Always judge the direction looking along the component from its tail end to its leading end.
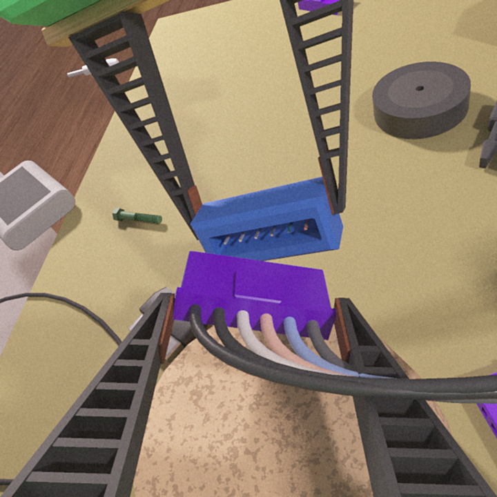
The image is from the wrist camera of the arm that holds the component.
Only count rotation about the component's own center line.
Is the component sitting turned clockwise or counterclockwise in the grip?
Clockwise
